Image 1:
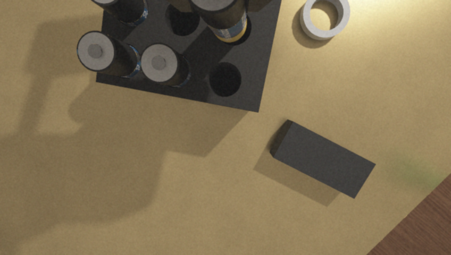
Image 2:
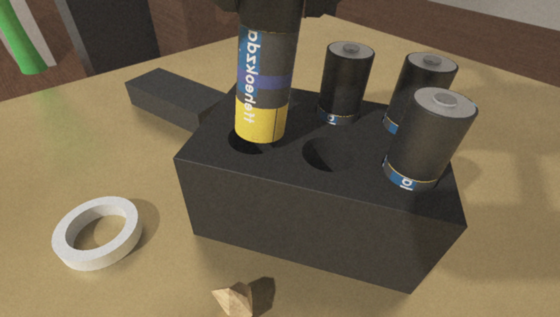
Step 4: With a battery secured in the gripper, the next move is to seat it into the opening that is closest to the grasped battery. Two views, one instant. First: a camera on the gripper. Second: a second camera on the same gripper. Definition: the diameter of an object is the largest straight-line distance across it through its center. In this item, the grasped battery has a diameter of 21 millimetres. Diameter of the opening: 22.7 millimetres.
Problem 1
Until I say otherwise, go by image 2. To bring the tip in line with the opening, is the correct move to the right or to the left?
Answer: Left
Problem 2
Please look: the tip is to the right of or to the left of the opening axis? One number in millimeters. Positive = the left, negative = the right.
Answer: -3
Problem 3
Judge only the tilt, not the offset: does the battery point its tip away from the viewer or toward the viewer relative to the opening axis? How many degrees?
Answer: 5 degrees toward
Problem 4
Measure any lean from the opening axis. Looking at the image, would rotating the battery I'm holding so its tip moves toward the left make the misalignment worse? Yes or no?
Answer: Yes
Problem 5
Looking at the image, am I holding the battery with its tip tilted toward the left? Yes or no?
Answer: Yes
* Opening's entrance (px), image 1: (233,27)
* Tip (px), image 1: (229,24)
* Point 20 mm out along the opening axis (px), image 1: (234,16)
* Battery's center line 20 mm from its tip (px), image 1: (226,16)
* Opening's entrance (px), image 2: (253,137)
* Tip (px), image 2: (259,129)
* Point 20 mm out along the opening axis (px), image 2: (252,97)
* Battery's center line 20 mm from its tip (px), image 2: (263,86)
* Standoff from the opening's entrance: 5 mm
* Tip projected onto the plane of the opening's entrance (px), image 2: (259,138)
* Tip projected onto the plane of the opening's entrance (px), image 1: (229,26)
